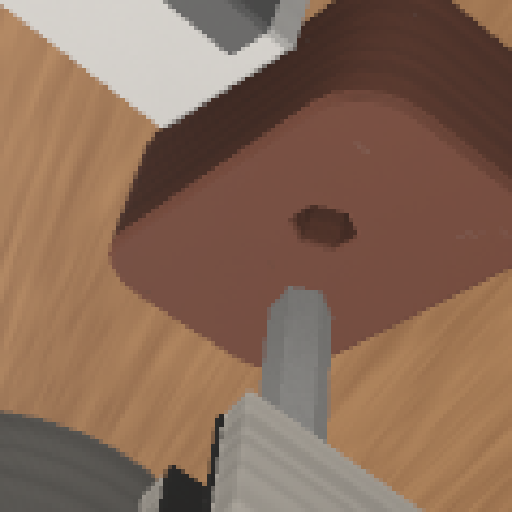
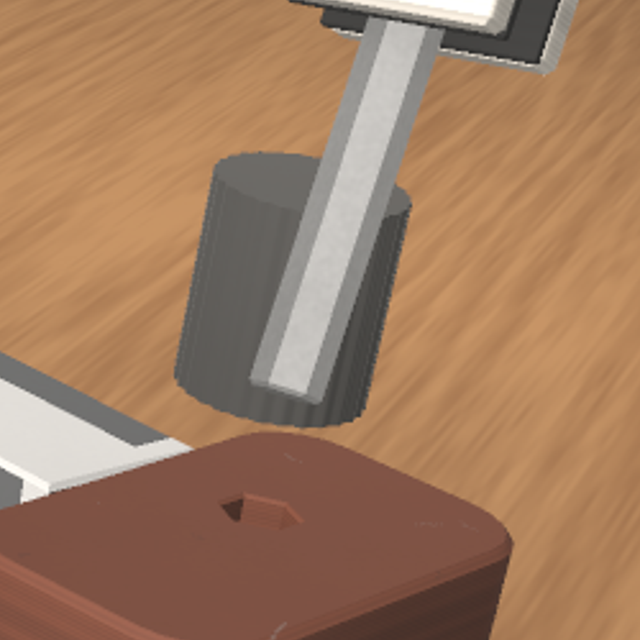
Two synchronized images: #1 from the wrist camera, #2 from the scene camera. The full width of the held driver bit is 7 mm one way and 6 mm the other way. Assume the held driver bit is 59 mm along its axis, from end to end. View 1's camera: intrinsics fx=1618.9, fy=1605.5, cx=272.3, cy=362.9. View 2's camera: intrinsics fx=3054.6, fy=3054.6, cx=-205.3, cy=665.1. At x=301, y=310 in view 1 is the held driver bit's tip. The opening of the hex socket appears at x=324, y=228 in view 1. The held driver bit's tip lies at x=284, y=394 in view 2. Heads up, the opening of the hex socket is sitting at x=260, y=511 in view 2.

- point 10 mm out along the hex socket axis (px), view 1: x=305, y=297
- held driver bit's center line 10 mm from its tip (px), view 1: x=297, y=359
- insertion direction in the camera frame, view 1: [0.22, -0.81, 0.54]
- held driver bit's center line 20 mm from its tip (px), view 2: x=352, y=186
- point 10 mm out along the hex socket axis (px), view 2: x=281, y=413
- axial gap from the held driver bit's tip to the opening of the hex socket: 12 mm
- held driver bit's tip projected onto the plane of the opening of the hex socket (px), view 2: x=259, y=511
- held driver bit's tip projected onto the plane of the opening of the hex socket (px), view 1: x=323, y=228
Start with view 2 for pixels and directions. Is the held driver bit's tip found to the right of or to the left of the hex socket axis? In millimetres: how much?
0 mm
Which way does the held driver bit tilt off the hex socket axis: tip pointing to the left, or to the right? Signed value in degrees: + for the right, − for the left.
-6
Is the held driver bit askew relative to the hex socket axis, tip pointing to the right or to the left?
left
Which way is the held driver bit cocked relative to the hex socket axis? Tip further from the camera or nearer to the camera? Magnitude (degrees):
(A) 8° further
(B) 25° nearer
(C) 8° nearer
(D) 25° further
B
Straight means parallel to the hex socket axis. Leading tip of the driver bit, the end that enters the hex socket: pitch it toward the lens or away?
Away
